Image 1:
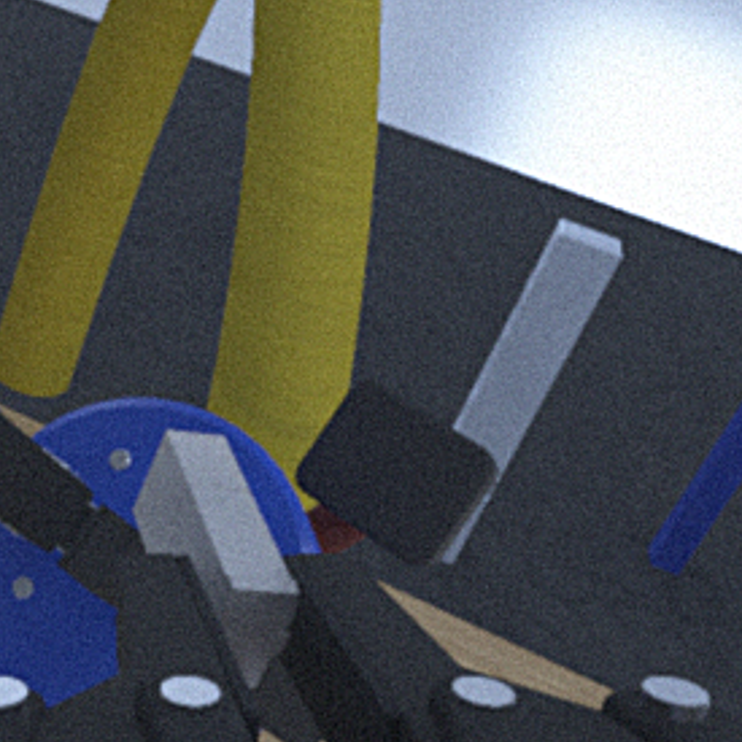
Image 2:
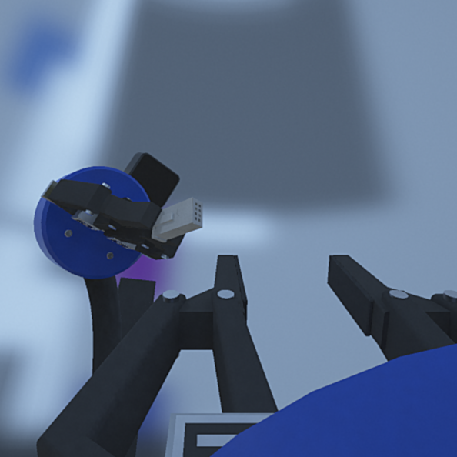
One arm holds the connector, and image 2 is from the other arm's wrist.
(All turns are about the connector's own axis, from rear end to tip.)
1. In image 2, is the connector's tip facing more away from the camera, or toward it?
Toward
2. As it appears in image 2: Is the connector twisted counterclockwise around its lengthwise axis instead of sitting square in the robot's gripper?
Yes
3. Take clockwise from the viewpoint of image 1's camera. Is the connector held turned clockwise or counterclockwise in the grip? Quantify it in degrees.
14 deg clockwise
